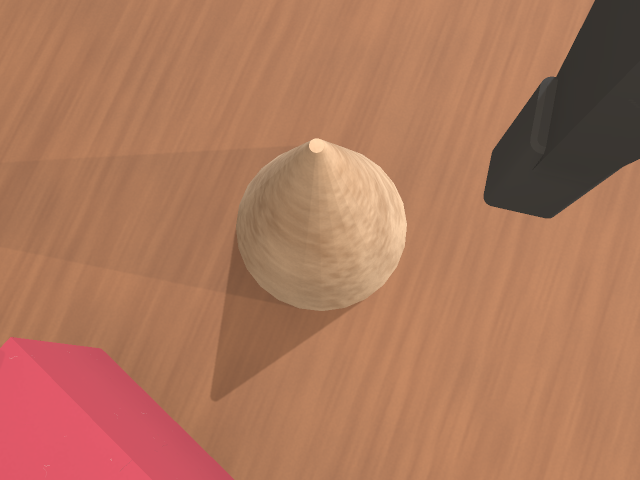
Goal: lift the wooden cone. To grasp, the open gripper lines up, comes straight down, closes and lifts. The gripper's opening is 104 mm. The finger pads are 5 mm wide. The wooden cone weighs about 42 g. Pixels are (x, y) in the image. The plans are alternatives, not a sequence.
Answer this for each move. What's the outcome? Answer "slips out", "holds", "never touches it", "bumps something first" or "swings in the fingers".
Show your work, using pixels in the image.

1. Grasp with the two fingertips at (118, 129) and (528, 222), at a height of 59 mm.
Way in: clear.
The fingers overlap it by 18 mm from their tips.
Width at the pads: 14 mm
Once gripped, the pads press on it about 20° from head-on.
Weight: about 42 g
Center of mass: (320, 210), 1 mm horizontally from the middle of where it's gripped
The pads can hold that.
Answer: holds

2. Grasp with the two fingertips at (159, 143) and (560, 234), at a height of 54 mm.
Way in: clear.
The fingers overlap it by 23 mm from their tips.
Width at the pads: 18 mm
Once gripped, the pads press on it about 20° from head-on.
Weight: about 42 g
Center of mass: (320, 210), 1 mm horizontally from the middle of where it's gripped
The pads can hold that.
Answer: holds

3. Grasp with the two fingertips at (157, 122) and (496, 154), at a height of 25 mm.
Way in: clear.
The fingers overlap it by 2 mm from their tips.
They meet a corner or a slope.
That's too steep for friction to hold.
Answer: slips out

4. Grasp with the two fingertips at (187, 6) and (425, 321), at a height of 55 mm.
Way in: clear.
The fingers overlap it by 22 mm from their tips.
Width at the pads: 18 mm
Once gripped, the pads press on it about 20° from head-on.
Weight: about 42 g
Center of mass: (320, 210), 1 mm horizontally from the middle of where it's gripped
The pads can hold that.
Answer: holds

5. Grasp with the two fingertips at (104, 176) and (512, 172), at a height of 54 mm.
Way in: clear.
The fingers overlap it by 23 mm from their tips.
Width at the pads: 18 mm
Once gripped, the pads press on it about 20° from head-on.
Weight: about 42 g
Center of mass: (320, 210), 1 mm horizontally from the middle of where it's gripped
The pads can hold that.
Answer: holds

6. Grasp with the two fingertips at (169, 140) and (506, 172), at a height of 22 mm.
Way in: clear.
The fingers overlap it by 17 mm from their tips.
They meet a corner or a slope.
That's too steep for friction to hold.
Answer: slips out

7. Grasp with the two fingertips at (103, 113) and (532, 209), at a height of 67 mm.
Way in: clear.
The fingers overlap it by 10 mm from their tips.
Width at the pads: 9 mm
Once gripped, the pads press on it about 20° from head-on.
Weight: about 42 g
Center of mass: (320, 210), 1 mm horizontally from the middle of where it's gripped
The pads can hold that.
Answer: holds
